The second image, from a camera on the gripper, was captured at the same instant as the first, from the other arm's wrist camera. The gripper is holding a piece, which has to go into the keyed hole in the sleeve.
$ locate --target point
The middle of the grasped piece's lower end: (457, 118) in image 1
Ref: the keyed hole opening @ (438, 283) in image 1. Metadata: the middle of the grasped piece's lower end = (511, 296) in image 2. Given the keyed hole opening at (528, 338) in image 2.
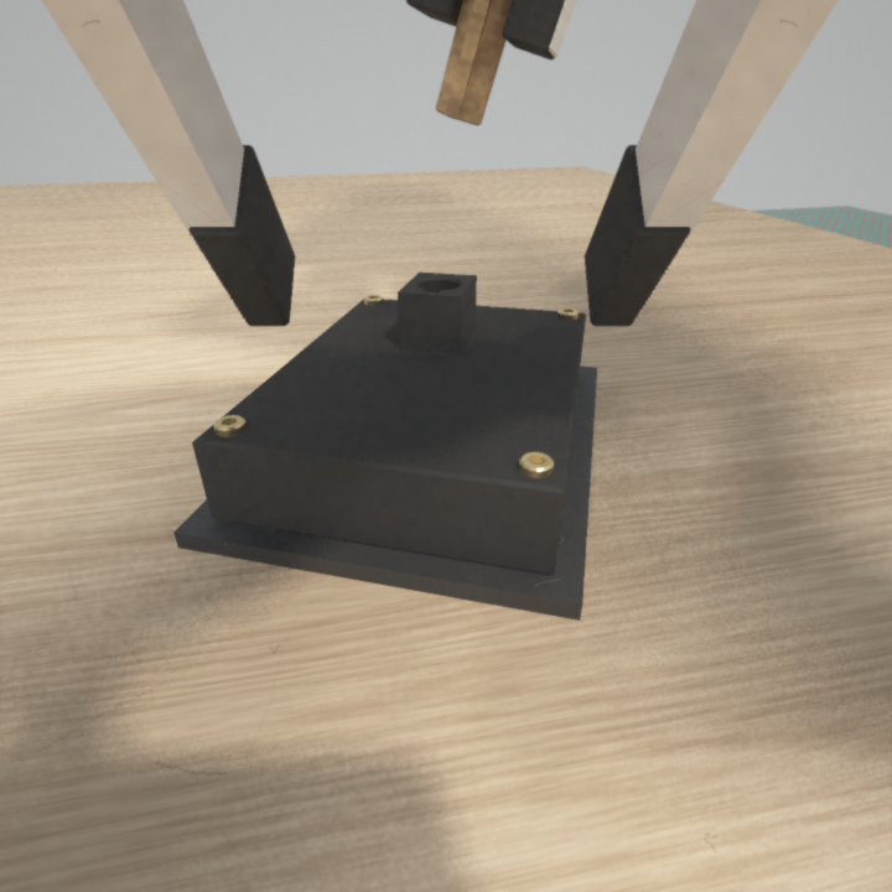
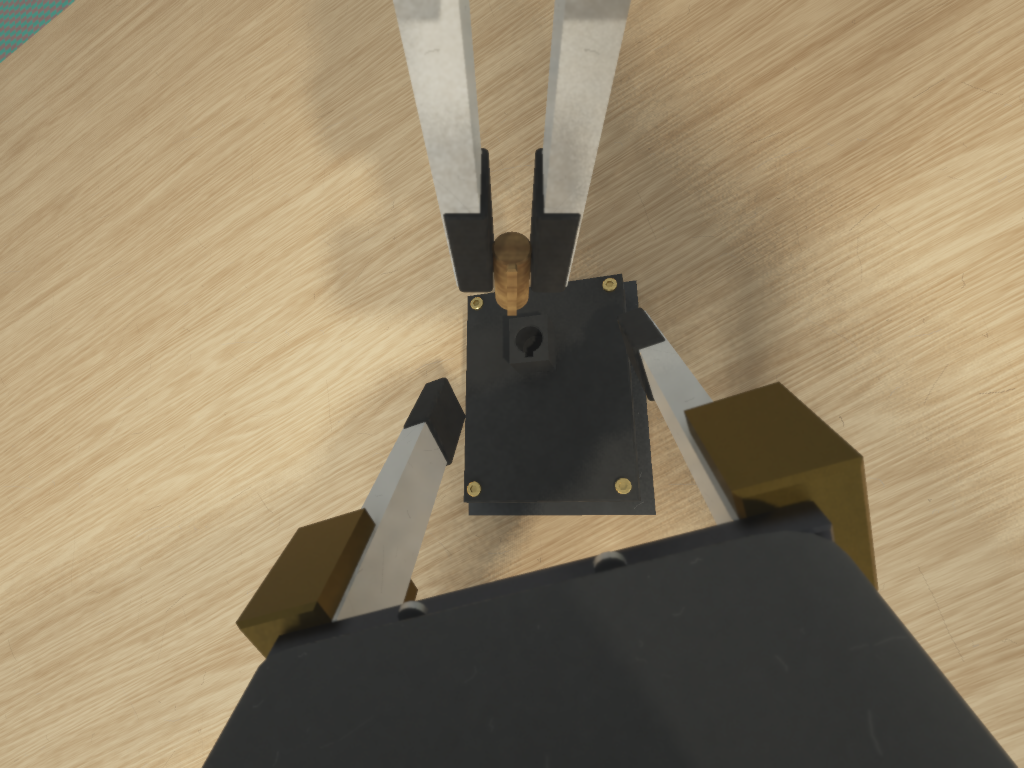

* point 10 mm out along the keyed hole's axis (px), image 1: (438, 244)
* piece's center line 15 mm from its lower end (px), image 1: (478, 43)
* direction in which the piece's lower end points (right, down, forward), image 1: [-0.29, 0.81, 0.52]
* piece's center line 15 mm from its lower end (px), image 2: (511, 272)
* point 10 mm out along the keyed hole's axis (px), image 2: (521, 330)
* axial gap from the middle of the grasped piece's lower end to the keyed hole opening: 38.2 mm
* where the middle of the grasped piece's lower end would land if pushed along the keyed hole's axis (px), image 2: (539, 335)
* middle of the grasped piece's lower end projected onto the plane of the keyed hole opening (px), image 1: (456, 283)
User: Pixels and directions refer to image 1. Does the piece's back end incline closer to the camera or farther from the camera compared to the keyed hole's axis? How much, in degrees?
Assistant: 1.7° closer
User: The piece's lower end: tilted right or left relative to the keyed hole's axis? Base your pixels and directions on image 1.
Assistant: left
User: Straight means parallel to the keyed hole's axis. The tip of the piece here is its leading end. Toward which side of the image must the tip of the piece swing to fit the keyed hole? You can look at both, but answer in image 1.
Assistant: Right
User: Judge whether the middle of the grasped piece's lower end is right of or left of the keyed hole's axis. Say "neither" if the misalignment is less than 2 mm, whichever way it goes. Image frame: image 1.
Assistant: right
